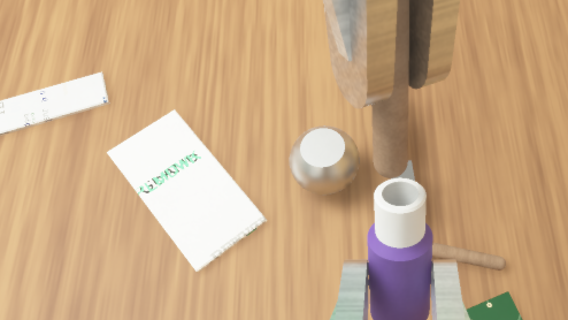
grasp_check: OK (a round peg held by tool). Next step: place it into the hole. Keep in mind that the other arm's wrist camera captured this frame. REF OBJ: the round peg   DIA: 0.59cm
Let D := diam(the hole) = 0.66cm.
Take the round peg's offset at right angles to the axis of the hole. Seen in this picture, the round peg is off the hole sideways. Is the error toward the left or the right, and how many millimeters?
Toward the left, 1.6 mm

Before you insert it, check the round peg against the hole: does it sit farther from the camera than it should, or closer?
Closer

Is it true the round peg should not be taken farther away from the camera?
No
